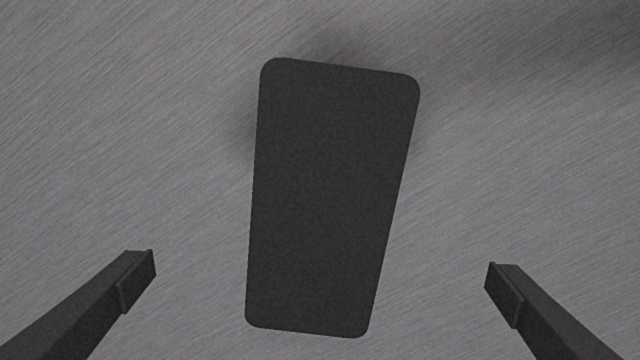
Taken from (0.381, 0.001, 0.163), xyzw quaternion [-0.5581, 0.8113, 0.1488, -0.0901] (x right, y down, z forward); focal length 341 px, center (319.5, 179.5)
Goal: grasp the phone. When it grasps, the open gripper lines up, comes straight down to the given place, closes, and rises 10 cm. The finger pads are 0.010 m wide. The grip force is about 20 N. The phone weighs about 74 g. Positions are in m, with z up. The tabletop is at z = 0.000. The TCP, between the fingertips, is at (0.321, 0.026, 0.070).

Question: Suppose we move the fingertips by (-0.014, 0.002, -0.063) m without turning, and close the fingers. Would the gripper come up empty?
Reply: No.

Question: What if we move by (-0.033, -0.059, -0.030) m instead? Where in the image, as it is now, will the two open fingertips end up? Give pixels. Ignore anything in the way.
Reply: (352, 242) and (614, 251)

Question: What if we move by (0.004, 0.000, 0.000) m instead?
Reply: (147, 252) and (482, 264)
